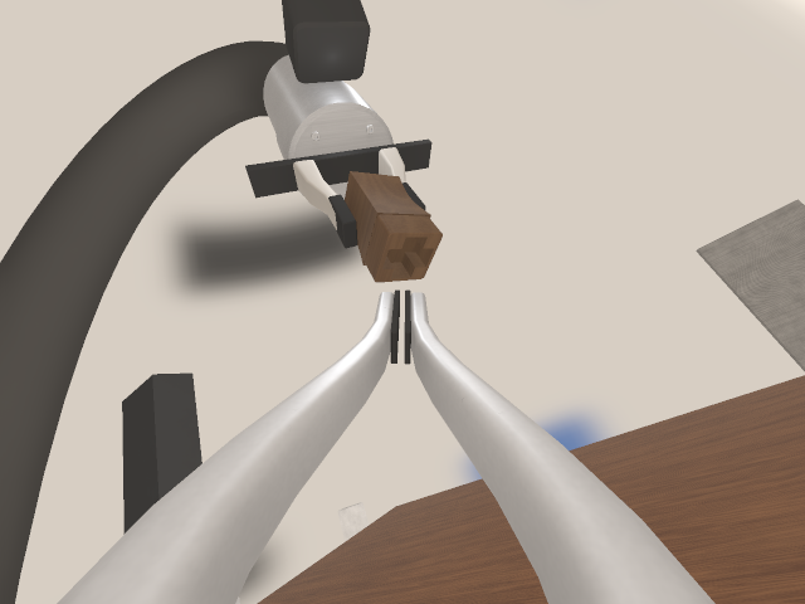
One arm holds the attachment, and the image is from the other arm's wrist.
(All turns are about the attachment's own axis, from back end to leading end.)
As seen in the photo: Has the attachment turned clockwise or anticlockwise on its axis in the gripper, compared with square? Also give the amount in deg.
15.4° clockwise
